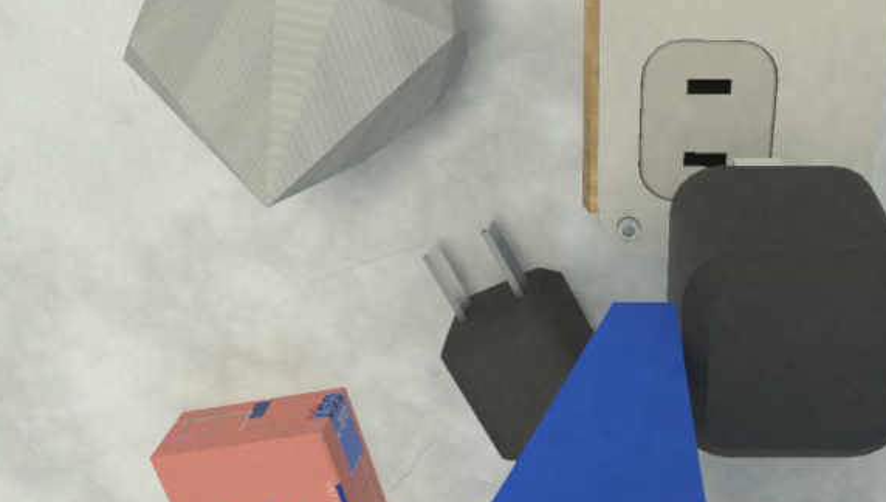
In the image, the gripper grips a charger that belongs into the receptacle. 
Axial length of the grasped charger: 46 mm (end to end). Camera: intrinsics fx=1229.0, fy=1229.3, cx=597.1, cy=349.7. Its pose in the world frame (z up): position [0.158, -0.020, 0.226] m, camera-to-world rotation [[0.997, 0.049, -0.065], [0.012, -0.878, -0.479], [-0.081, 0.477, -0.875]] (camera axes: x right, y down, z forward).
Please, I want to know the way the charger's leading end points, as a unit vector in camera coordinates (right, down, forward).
[0.00, -0.48, 0.88]
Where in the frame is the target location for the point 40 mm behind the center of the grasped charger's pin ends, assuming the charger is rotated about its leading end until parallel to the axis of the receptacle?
(794, 345)
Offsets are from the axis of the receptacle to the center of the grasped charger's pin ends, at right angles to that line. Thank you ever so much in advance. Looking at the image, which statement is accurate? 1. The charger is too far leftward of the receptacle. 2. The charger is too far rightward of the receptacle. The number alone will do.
2
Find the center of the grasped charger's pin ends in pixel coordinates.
(753, 206)
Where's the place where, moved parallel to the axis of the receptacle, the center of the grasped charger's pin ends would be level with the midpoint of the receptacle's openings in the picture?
(724, 110)
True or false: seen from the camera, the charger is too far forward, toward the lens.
True
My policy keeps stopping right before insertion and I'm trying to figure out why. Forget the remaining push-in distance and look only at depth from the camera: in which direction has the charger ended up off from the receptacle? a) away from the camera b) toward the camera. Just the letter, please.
b
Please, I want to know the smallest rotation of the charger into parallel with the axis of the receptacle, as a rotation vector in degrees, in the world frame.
[0, 0, 0]
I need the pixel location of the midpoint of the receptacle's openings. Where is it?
(707, 123)
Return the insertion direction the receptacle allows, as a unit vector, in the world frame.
[-0.08, 0.00, -1.00]
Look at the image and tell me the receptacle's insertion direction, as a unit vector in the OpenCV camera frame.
[0.00, -0.48, 0.88]
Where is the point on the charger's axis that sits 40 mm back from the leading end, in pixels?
(794, 345)
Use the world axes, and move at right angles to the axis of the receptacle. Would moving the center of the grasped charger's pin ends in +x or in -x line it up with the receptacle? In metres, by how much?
-x, 0.003 m
